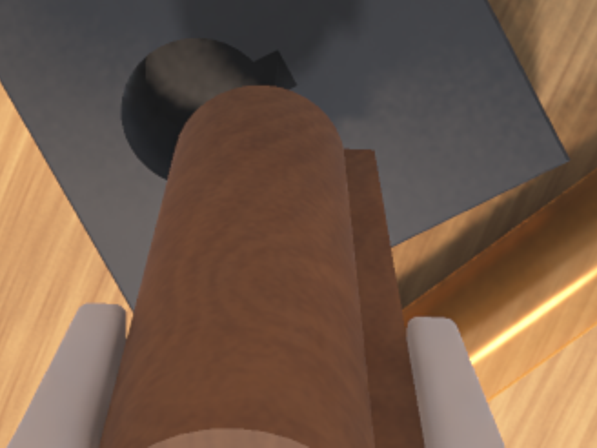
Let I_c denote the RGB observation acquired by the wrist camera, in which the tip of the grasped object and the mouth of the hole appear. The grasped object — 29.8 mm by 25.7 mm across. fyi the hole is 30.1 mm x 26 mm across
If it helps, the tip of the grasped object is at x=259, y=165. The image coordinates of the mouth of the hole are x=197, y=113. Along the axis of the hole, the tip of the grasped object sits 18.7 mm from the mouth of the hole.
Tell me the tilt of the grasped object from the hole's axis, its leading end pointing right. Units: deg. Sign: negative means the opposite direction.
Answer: -2
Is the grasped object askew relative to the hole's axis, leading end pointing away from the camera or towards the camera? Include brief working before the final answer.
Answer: Leading end at x=259, y=165
50 mm back along its center line: x=242, y=400
If it were straight, that would be at x=232, y=356
The difference has a component of 41.2 px away from the camera
At about 9.33 px/mm, that's 41.2 / 9.33 = 4.4 mm
Its tail end leans asin(4.4 / 50) = 5° that way, so its leading end points towards the camera
Answer: Towards
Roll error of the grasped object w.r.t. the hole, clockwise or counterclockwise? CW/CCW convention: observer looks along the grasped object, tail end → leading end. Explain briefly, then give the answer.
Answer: Across its leading end, its midline runs from x=160, y=161 to x=359, y=169
Matched to the hole, that would run from x=173, y=208 to x=348, y=122
So it's rolled about 31° clockwise
Answer: Clockwise
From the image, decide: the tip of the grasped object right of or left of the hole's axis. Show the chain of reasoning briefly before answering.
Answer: Leading end at x=259, y=165, hole at x=197, y=113
Gap along the axis ≈ 18.7 mm
Pushed straight in, it lands at x=265, y=123
Its miss has a component of 68.5 px right
Scale that way ≈ 5.95 px/mm
Offset = 68.5 / 5.95 = 11.5 mm
Answer: Right
